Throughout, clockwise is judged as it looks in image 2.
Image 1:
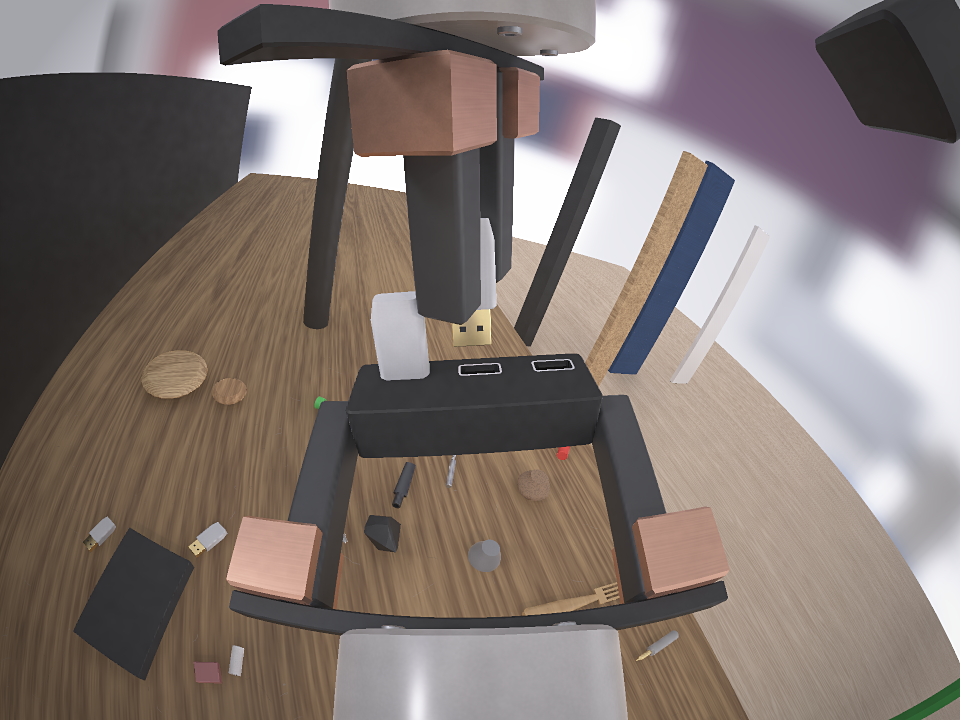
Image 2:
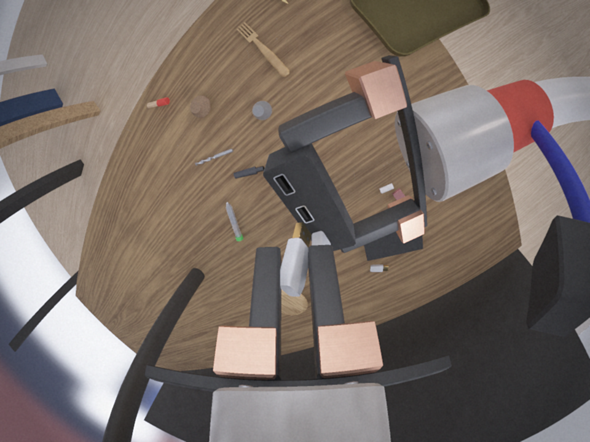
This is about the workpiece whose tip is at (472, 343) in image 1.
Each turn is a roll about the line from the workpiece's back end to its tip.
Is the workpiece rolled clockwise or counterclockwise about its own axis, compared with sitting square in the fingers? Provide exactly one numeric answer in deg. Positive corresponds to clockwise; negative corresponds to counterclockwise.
-27
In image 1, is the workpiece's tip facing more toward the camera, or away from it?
away
